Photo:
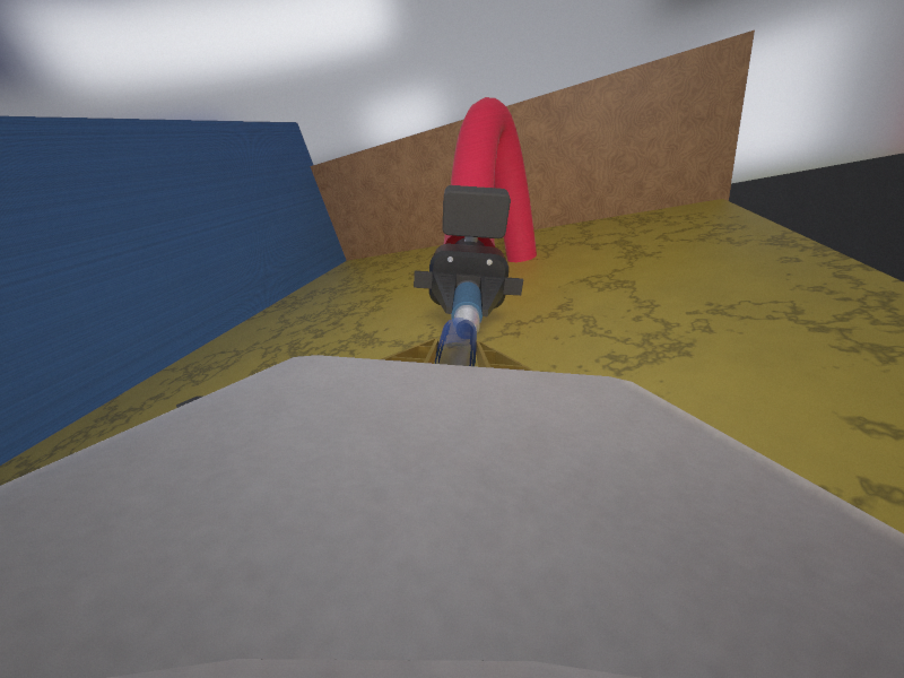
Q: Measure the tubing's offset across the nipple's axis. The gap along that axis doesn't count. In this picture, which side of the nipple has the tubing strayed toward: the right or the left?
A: It has strayed toward the left.
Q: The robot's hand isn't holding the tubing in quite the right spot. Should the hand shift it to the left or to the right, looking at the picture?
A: It should shift it to the right.
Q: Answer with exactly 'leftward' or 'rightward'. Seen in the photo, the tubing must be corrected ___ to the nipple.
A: rightward
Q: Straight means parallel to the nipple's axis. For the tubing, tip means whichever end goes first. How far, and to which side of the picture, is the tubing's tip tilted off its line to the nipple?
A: 2° to the right
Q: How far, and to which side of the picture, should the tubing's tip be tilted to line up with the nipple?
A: 2° to the left
